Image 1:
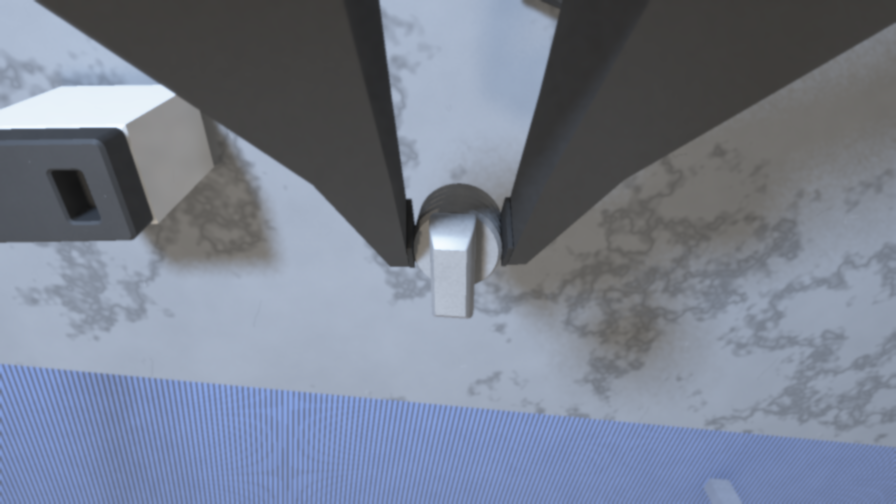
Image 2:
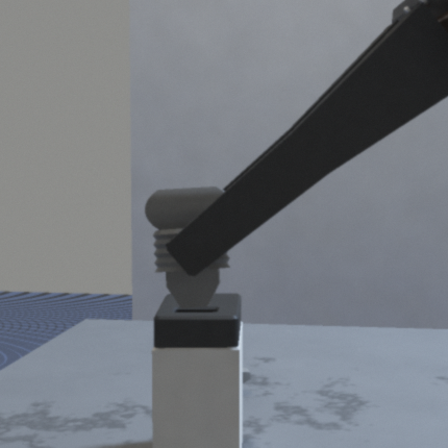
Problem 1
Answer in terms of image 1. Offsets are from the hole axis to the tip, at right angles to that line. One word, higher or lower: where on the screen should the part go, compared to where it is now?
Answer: lower
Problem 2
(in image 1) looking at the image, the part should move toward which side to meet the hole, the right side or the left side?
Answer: the left side
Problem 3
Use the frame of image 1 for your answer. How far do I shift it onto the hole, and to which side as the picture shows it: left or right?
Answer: 141 mm to the left
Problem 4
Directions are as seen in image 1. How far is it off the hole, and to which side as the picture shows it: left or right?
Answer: 141 mm to the right
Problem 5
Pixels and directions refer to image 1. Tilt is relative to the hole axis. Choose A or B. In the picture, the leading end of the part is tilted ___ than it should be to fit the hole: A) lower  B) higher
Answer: B
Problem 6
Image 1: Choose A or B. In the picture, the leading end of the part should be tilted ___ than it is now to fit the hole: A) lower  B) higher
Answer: A
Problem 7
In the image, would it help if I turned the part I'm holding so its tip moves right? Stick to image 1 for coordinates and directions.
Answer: No
